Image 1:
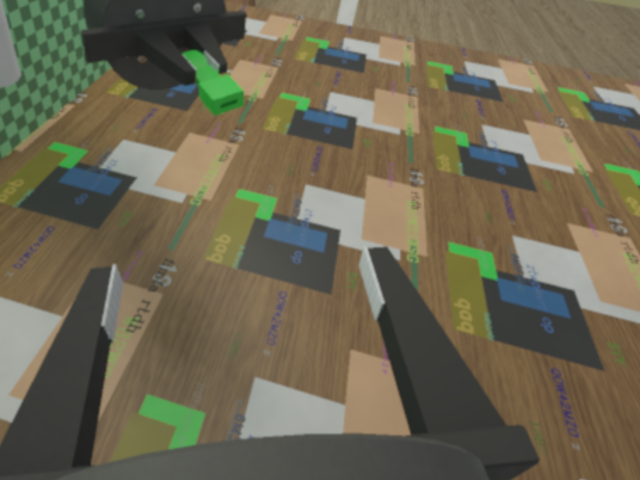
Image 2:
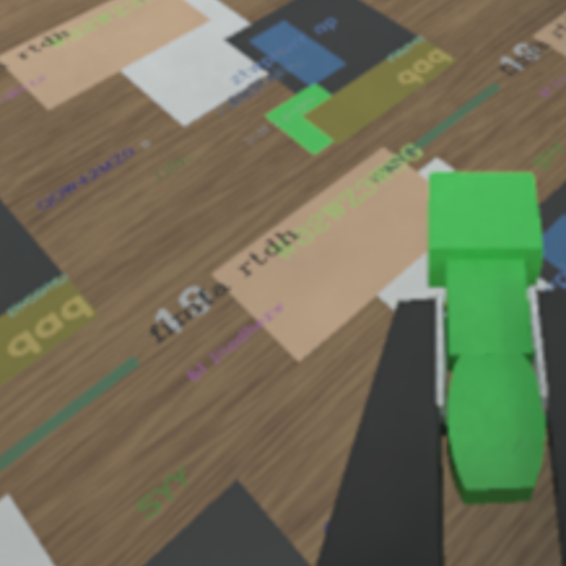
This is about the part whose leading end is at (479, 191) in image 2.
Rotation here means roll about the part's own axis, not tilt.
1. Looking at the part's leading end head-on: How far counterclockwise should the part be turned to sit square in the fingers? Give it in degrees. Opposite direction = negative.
-6
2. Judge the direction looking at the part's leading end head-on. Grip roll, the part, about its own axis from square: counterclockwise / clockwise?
counterclockwise
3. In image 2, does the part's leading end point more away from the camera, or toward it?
away
